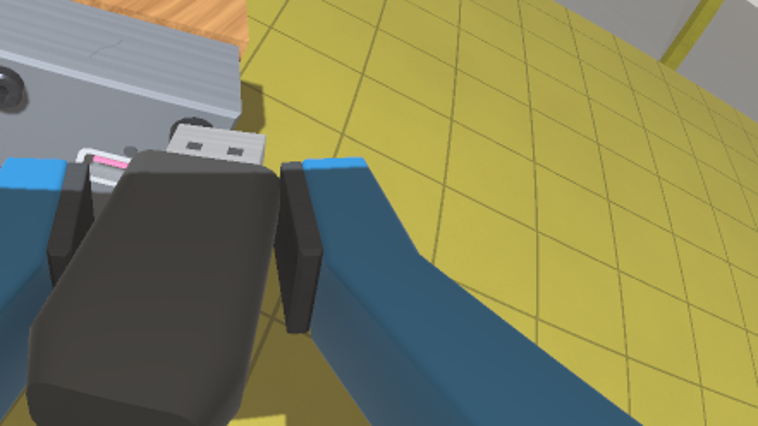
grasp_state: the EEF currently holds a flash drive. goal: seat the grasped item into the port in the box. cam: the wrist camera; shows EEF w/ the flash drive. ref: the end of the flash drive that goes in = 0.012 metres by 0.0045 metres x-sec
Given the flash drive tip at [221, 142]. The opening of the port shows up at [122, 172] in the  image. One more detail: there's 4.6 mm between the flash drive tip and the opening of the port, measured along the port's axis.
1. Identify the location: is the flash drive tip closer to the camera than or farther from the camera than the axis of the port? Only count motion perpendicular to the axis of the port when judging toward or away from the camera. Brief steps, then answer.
Tip at [221, 142], port at [122, 172]
Gap along the axis ≈ 4.6 mm
Pushed straight in, it lands at [221, 119]
Its miss has a component of 60.8 px closer to the camera
Scale that way ≈ 4.68 px/mm
Offset = 60.8 / 4.68 = 13.0 mm
Answer: closer
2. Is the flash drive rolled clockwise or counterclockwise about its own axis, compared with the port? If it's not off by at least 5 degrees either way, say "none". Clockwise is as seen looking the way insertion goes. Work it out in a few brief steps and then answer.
Across its tip, its midline runs from [178, 136] to [265, 148]
Matched to the port, that would run from [180, 125] to [262, 159]
So it's rolled about 17° counterclockwise
Answer: counterclockwise
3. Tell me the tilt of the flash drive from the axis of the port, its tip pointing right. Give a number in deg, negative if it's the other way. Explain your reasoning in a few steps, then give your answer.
Tip at [221, 142]
30 mm back along its center line: [167, 286]
If it were straight, that would be at [221, 339]
The difference has a component of 60.5 px left
At about 9.88 px/mm, that's 60.5 / 9.88 = 6.1 mm
Its tail end leans asin(6.1 / 30) = 12° that way, so its tip points right
Answer: 12
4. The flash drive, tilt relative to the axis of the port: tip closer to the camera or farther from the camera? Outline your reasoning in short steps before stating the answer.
If it were straight, the flash drive would be seen about 45° from end-on
It's seen about 31° from end-on
Its tail end leans 45 - 31 = 14° closer to the camera, so its tip points farther from the camera
Answer: farther
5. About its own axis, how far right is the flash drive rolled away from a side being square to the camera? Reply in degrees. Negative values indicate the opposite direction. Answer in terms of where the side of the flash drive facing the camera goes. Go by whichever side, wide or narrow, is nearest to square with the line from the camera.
-14
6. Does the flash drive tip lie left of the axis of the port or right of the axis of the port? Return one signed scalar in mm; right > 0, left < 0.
14.0
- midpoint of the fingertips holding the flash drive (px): [184, 204]
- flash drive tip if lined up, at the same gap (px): [118, 195]
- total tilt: 19 degrees
